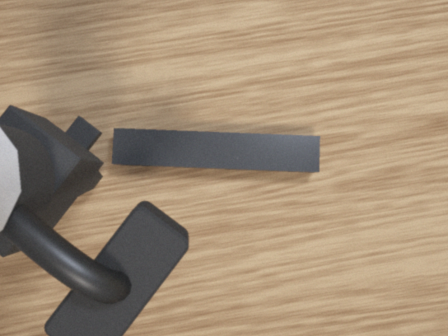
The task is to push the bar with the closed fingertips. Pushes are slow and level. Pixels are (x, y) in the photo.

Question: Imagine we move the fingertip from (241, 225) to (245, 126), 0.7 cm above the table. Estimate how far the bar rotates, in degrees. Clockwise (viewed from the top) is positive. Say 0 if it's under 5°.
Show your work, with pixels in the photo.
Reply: In the photo, it goes mostly up.
The center of mass is at (216, 151).
The push's line passes right of the center of mass.
Pushing up, right of the center of mass, turns it counterclockwise.
Answer: -28
